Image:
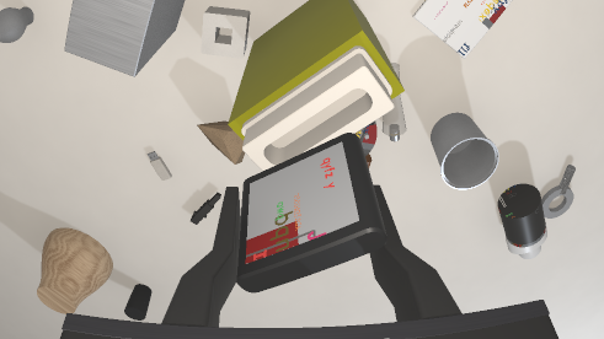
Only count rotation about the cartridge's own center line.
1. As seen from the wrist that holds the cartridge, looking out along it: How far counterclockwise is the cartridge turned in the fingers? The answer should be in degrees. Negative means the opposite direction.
+30.5
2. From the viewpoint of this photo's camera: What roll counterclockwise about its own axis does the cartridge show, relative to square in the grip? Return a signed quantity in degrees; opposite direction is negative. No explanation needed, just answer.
+30.5
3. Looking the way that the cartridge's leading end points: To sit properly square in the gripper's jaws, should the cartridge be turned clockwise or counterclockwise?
Clockwise
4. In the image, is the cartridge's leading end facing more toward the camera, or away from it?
Away
